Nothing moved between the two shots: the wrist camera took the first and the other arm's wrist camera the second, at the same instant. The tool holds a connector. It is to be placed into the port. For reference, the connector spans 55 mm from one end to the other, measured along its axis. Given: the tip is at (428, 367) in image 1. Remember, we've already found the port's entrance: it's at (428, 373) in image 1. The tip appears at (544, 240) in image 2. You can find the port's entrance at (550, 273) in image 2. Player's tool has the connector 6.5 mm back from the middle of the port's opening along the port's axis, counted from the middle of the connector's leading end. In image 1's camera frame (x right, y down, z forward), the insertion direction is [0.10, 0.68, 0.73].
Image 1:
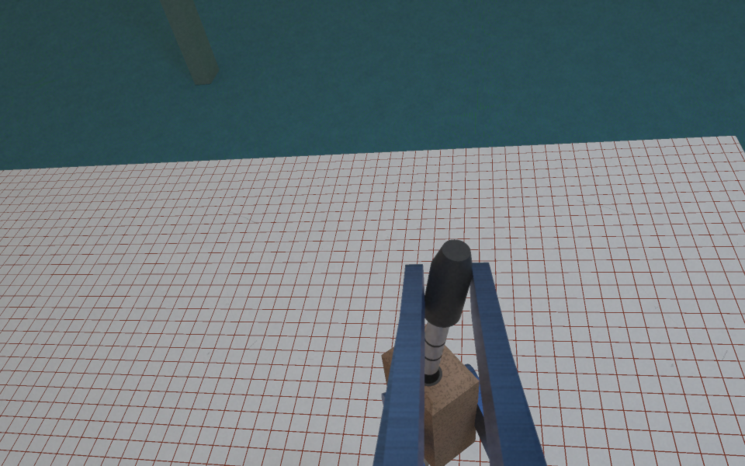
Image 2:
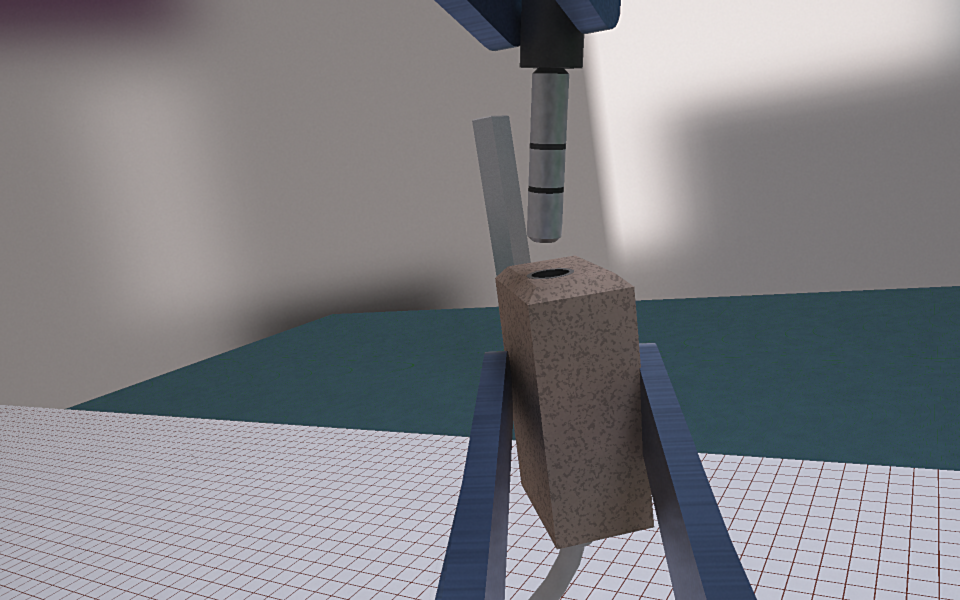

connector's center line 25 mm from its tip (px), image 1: (439, 321)
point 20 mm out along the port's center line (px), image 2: (538, 165)
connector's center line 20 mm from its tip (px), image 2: (548, 128)
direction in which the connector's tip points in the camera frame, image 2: [-0.02, 0.96, 0.29]
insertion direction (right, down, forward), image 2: [0.13, 0.97, 0.22]
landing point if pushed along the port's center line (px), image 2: (547, 275)
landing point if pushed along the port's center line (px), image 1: (428, 377)

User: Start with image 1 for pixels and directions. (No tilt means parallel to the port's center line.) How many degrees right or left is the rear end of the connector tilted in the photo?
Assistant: 9° right.

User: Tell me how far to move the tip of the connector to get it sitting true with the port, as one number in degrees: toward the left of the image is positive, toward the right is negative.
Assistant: -9°

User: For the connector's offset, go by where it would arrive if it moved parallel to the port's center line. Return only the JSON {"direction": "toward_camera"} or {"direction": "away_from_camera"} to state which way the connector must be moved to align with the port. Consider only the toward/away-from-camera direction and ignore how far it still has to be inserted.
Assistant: {"direction": "away_from_camera"}
